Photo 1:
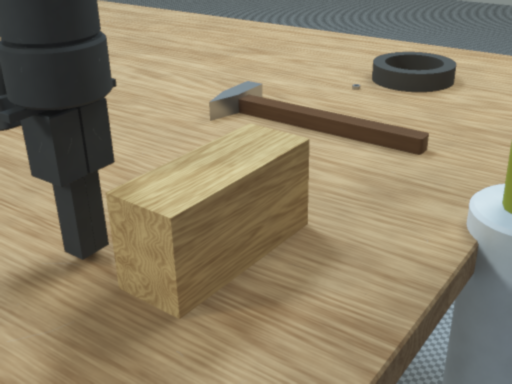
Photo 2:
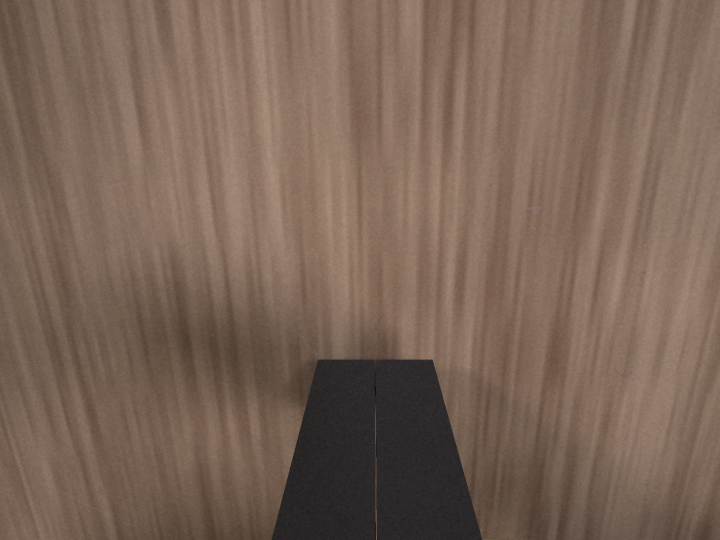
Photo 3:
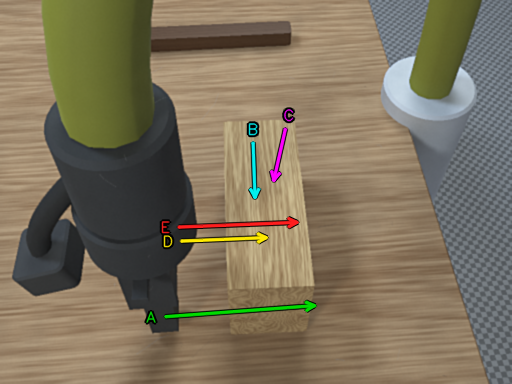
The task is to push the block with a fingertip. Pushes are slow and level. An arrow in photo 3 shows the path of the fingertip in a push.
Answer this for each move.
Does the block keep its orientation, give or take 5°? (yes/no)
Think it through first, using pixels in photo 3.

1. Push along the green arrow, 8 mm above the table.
Center of mass: (263, 223)
Path: (165, 316) to (314, 305)
Looking along the push, its line passes 58 mm right of the center of mass.
Pushing on the right turns it counterclockwise.
Answer: no
